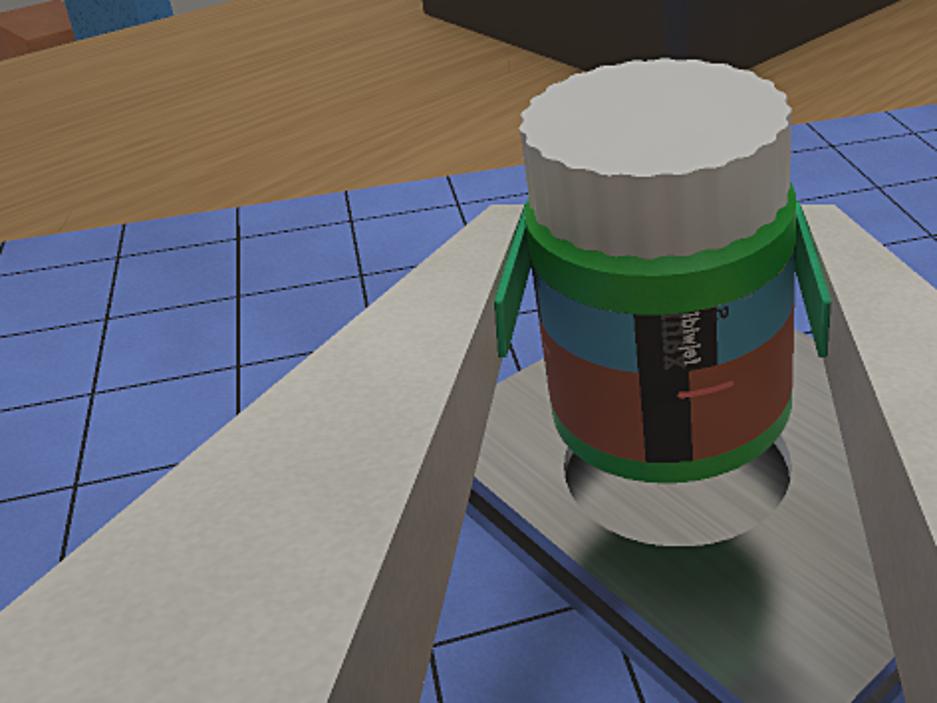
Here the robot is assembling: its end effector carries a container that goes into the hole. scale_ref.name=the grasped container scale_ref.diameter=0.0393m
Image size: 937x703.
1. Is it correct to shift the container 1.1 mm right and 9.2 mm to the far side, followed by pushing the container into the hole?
No. Tilt the container's top 3° right, pivoting on its lower end. Then make that move, and push it straight in.
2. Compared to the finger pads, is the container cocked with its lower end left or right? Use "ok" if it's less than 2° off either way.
right
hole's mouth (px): (677, 460)
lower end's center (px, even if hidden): (672, 405)
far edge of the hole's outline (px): (678, 388)
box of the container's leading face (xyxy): [565, 340, 778, 483]
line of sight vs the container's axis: 49°
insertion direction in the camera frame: [0.00, 0.86, 0.52]
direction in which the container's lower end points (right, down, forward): [0.05, 0.84, 0.54]
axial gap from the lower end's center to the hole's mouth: 20.4 mm
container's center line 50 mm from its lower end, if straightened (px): (674, 127)
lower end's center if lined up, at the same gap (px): (678, 371)
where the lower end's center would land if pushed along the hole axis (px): (671, 496)
